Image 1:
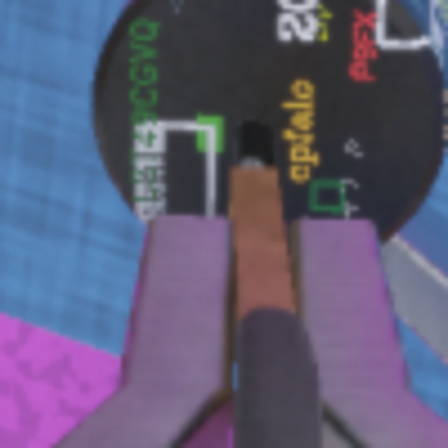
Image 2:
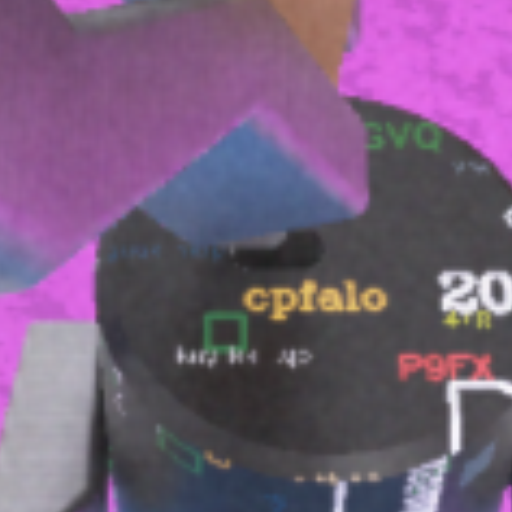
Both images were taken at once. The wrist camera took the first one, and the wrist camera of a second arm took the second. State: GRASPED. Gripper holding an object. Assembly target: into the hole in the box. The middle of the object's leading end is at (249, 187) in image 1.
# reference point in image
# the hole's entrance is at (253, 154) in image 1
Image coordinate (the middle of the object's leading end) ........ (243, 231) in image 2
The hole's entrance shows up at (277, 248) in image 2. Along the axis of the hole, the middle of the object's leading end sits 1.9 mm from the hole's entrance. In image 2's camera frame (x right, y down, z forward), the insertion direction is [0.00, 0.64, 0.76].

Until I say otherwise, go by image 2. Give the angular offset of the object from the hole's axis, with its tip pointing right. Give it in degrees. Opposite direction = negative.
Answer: -3
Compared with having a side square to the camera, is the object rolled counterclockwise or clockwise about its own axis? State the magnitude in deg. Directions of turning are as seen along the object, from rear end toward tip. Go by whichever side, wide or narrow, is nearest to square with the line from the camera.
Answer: counterclockwise, 6°
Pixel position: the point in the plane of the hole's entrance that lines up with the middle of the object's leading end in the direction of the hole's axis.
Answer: (242, 246)
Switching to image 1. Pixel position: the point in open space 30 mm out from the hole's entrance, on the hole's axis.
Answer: (213, 317)
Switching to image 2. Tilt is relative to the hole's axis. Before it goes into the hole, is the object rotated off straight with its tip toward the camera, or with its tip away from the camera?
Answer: It's rotated with its tip away from the camera.
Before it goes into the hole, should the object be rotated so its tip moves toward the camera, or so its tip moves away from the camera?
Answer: It should be rotated so its tip moves toward the camera.
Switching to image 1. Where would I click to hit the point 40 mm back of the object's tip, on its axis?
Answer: (270, 413)
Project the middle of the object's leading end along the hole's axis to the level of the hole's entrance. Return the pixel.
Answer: (251, 178)
